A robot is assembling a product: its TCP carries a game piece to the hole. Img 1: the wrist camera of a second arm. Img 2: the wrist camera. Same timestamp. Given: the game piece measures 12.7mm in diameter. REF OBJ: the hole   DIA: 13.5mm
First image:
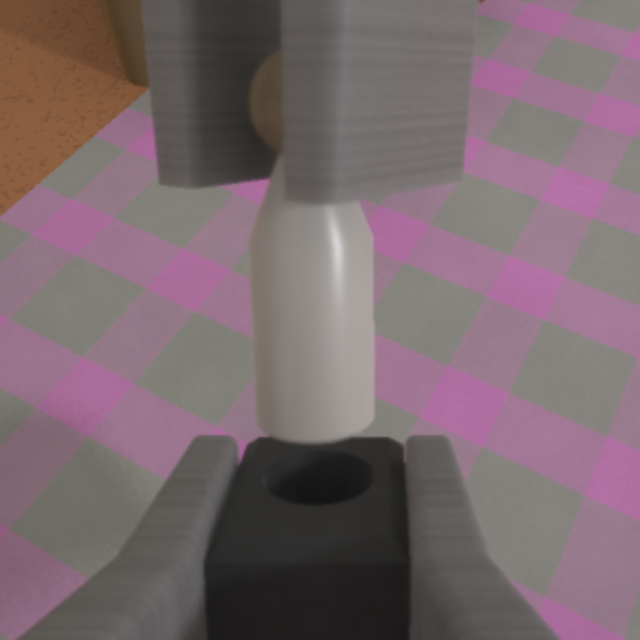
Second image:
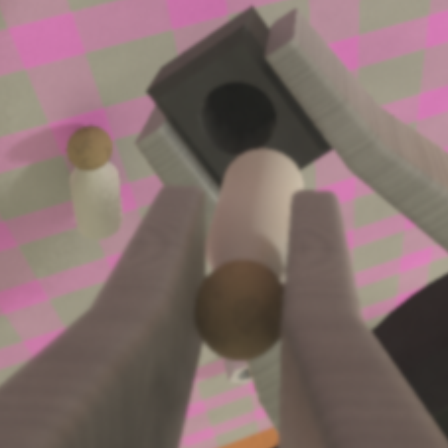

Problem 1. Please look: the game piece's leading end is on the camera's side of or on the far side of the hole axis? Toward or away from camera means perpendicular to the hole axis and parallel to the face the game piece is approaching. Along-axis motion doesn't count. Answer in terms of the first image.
Camera's side
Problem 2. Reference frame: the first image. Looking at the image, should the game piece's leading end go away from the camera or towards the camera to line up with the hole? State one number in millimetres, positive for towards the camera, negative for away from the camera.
-8.6
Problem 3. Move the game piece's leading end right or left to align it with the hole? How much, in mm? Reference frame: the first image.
0.3 mm right
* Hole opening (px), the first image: x=319, y=476
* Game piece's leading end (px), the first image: x=315, y=419
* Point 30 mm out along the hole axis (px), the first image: x=314, y=232
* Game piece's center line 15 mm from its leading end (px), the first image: x=311, y=284
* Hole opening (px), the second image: x=237, y=118
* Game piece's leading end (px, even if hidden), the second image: x=263, y=184
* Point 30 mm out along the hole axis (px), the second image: x=214, y=199
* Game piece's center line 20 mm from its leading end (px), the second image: x=252, y=250
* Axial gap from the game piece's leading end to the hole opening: 11.2 mm
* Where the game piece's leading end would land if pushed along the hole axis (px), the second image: x=268, y=156
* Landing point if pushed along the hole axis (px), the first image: x=317, y=514
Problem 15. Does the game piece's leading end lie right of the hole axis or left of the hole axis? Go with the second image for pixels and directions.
Right
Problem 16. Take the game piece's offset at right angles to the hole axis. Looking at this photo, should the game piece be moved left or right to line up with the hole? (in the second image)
It should be moved left.
